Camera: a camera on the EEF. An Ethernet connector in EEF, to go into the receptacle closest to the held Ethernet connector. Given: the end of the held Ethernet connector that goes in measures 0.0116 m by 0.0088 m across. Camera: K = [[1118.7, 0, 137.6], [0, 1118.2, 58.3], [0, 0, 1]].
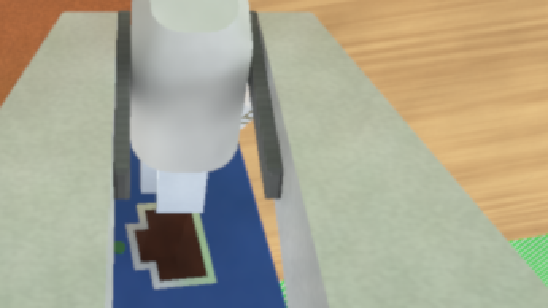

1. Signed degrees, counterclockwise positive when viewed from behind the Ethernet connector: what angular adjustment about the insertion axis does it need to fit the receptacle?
+10
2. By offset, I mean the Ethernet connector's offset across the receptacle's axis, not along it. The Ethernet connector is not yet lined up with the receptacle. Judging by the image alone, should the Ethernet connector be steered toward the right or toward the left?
Toward the right
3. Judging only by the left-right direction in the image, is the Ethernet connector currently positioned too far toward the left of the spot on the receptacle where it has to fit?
Yes
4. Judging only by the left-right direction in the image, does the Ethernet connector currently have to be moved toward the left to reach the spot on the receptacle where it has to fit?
No
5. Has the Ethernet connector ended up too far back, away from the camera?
Yes
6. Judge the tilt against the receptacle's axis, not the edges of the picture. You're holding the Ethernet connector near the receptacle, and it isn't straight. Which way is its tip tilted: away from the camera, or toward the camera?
away
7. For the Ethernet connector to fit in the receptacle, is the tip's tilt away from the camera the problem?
Yes
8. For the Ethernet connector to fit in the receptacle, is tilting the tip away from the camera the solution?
No
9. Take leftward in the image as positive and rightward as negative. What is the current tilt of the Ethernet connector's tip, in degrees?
-6°
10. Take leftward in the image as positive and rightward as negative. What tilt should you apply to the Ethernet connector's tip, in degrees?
6°
